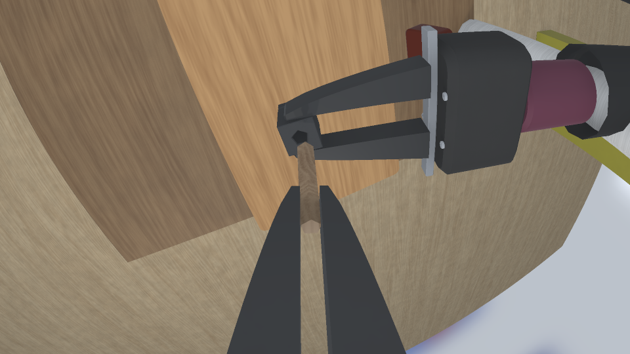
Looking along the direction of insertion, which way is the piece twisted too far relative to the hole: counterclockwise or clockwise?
clockwise
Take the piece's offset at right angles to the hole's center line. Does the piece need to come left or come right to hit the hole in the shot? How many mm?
Left, 2.5 mm
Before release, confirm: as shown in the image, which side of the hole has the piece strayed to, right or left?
Right
